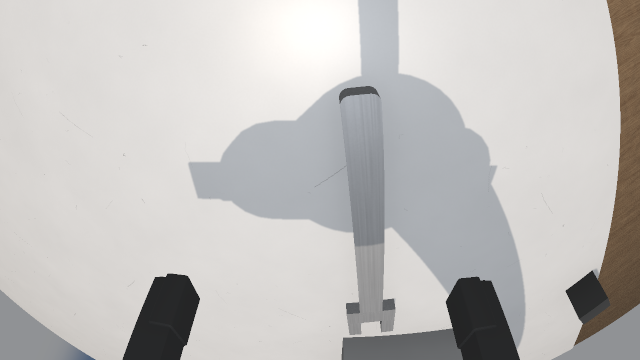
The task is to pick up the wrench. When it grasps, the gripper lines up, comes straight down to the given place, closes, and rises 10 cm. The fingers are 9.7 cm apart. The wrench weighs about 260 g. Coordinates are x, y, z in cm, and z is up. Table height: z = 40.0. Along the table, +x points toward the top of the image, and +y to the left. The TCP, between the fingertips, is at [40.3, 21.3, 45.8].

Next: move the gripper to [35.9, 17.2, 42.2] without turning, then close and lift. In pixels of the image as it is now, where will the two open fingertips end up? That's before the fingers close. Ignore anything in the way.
[307, 283] and [472, 277]

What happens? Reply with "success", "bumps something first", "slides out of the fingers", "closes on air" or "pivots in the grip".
closes on air
